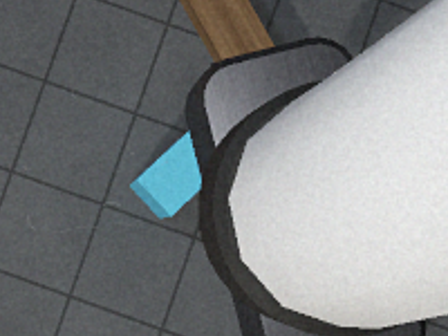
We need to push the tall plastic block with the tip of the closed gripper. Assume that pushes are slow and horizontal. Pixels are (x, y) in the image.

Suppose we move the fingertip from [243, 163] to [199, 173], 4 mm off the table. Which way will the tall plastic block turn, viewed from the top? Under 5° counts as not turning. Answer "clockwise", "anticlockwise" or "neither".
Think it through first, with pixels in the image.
In the image, it goes mostly left.
The center of mass is at [173, 176]. Projected to the push's height, it's at [168, 179].
The push's line passes through the center of mass.
Pushing left, through the center of mass, slides it with almost no turn.
Answer: neither
